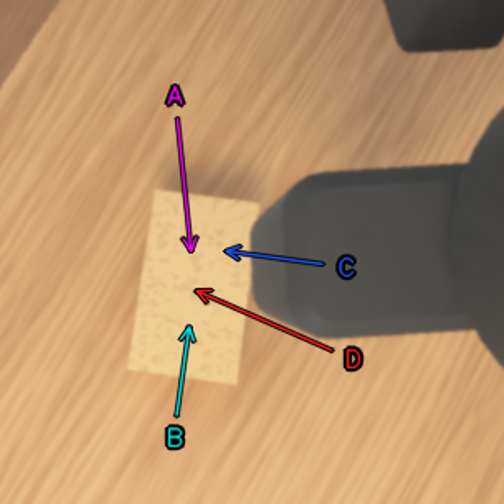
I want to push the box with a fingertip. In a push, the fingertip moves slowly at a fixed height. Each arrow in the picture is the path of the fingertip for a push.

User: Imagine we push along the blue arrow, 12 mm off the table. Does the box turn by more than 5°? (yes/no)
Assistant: yes

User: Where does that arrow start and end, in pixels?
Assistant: From [322, 264] to [226, 251]
